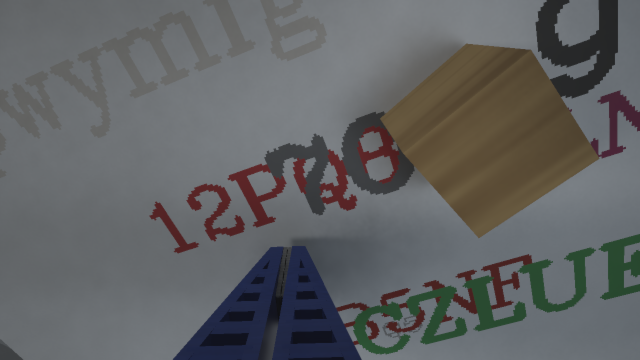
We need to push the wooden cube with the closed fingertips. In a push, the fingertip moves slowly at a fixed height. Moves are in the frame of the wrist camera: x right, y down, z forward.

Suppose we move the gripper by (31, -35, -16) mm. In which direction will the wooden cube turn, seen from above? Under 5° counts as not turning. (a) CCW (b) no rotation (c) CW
c
